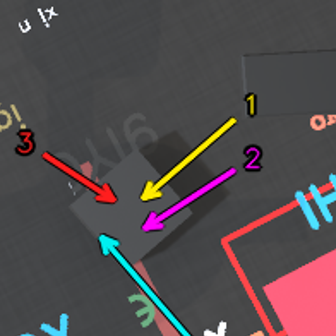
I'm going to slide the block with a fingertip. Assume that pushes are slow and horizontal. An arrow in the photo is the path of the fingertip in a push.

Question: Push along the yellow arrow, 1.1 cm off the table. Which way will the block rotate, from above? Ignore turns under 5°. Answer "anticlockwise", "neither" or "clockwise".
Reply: neither
